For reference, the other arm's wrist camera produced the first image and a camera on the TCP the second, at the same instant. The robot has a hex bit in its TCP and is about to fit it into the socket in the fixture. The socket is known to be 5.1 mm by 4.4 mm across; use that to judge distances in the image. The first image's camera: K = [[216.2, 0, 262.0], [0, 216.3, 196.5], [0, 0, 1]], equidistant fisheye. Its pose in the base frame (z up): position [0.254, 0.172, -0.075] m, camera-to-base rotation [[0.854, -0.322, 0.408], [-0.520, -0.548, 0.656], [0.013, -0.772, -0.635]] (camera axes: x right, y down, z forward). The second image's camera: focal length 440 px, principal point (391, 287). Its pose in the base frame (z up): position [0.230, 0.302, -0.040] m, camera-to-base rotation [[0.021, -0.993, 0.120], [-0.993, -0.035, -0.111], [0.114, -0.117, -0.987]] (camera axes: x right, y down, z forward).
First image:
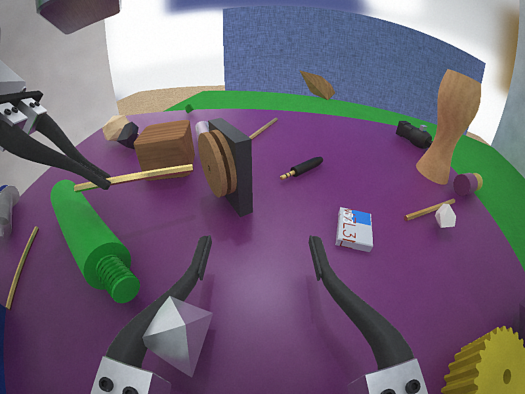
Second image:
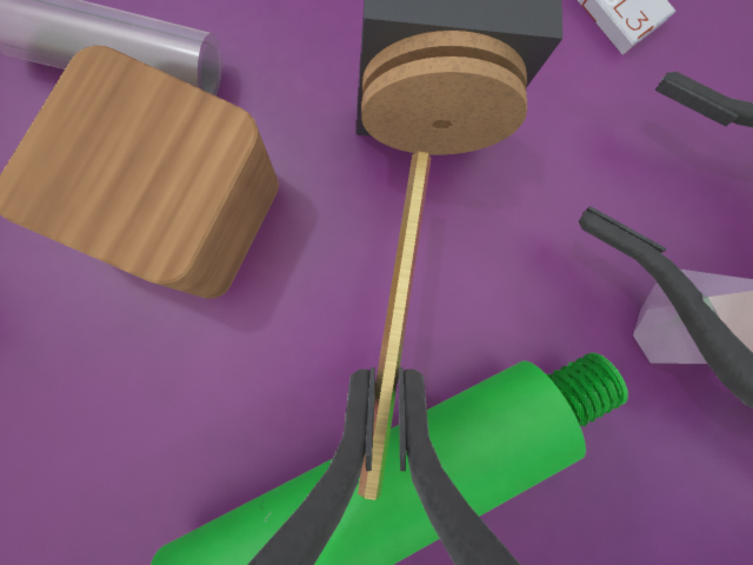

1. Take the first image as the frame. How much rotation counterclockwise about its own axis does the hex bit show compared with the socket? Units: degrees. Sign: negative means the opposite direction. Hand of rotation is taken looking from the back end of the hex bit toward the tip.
-2
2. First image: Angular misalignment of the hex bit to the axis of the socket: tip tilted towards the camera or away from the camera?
towards
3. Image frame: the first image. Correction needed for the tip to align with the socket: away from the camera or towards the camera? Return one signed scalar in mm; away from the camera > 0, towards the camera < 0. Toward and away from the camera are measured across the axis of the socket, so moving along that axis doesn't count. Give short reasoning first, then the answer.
The first image: tip at (192, 167), socket at (209, 169)
The second image: tip at (421, 155), socket at (442, 125)
Let g be the gap along the axis, d the offset away from the first image's camera, and s the offset downward in the first image
s ≈ -3.5 mm
In the first image it looks 9.3 mm out along the axis: 0.97 g + 0.23 d = 9.3
In the second image it looks -4.8 mm across the axis (right is positive): -0.95 d + 0.31 s = -4.8
Solving: g = 8.7 mm, d = 3.9 mm
So: -3.9
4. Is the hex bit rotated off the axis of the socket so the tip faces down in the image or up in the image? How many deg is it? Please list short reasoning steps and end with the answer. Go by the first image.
Tip at (192, 167)
50 mm back along its center line: (113, 181)
If it were straight, that would be at (114, 194)
The difference has a component of 13.7 px up in the image
At about 1.72 px/mm, that's 13.7 / 1.72 = 8.0 mm
Its back end leans asin(8.0 / 50) = 9° that way, so its tip points down in the image
So: 9° down
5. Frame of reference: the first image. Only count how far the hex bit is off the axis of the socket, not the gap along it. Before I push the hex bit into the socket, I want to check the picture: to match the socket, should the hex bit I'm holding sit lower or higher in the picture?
lower
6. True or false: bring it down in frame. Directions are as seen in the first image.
True
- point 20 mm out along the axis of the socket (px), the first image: (177, 179)
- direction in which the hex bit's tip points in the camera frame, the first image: [0.92, -0.16, 0.37]
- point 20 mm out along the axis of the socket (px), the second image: (441, 203)
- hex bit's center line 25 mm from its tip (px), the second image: (406, 252)
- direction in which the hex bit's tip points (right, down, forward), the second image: [0.15, -0.96, 0.23]
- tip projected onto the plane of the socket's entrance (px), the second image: (422, 121)
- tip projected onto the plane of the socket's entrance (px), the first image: (206, 163)
